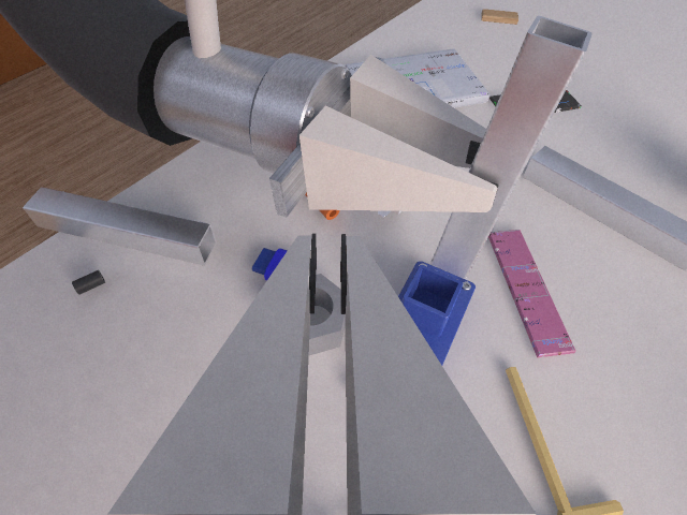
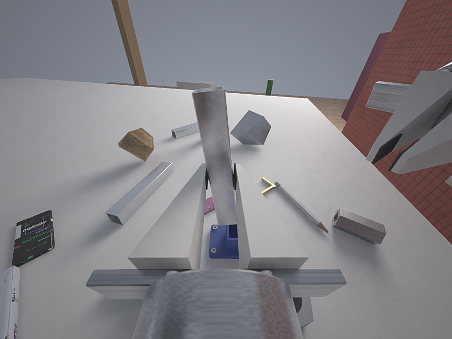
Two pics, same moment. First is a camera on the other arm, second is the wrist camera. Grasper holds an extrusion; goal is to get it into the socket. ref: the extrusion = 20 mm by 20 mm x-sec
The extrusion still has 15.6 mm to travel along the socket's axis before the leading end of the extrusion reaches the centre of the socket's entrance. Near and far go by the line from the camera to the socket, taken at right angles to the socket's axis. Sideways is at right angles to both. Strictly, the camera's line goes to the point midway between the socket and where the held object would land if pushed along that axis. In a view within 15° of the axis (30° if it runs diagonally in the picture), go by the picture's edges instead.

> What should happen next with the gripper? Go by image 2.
Tilt the extrusion's tail end 8° right and 2° toward the camera, pivoting on its lower end. Shift the extrusion 1.30 cm right and 0.19 cm toward the camera. Then guide it straight in.
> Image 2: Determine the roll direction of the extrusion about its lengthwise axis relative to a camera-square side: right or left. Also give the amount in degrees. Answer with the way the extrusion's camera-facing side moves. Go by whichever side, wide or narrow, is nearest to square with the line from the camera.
5° left
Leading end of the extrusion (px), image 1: [453, 259]
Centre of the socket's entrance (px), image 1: [433, 289]
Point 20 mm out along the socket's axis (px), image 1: [440, 269]
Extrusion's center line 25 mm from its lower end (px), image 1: [468, 226]
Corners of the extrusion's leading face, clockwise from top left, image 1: [441, 240], [476, 255], [465, 279], [429, 263]
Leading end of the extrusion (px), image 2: [227, 216]
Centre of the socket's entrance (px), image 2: [238, 228]
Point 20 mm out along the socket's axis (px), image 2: [240, 217]
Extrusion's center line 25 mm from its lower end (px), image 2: [225, 199]
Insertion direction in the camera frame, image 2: [-0.03, 0.81, 0.59]
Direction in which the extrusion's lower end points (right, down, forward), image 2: [0.10, 0.83, 0.54]
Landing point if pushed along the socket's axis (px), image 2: [227, 225]
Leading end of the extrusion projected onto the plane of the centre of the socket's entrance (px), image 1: [447, 275]
